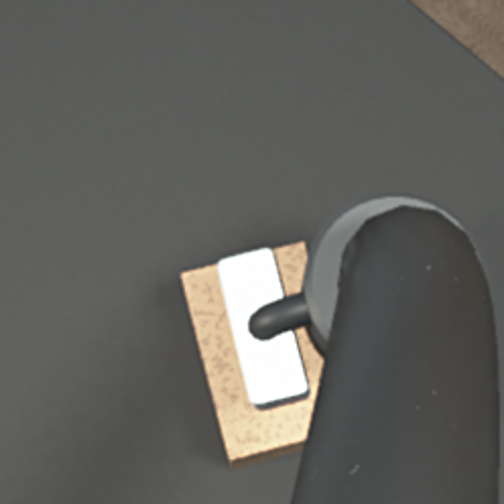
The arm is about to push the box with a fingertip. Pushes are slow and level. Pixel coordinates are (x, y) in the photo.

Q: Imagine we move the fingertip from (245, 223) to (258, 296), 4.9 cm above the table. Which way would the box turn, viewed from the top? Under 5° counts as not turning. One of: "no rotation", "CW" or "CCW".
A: no rotation

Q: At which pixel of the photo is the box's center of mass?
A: (266, 361)

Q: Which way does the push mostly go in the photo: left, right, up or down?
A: down
